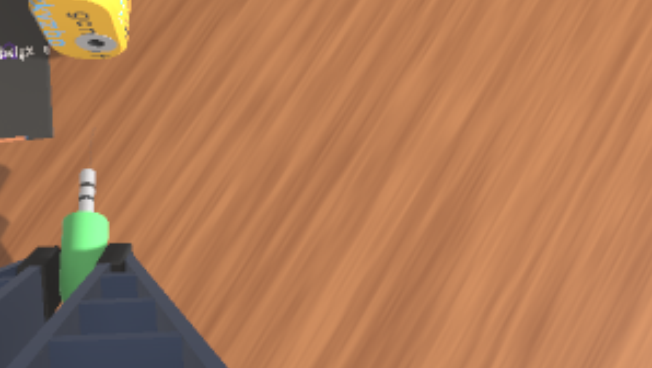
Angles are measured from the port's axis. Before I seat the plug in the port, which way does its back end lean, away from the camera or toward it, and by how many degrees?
Toward the camera, by 17 degrees.

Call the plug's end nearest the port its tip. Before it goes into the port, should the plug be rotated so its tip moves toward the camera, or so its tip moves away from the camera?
It should be rotated so its tip moves toward the camera.

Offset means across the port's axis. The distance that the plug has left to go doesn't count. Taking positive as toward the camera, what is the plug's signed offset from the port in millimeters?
-3.4 mm

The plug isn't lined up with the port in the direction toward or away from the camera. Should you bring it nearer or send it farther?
Nearer

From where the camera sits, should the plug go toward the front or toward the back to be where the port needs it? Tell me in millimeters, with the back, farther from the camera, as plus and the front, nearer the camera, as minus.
-3.4 mm

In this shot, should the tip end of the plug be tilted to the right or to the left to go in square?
It should be tilted to the right.

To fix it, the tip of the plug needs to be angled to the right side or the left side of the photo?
It needs to be angled to the right side.

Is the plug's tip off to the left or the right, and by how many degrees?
The left, 2°
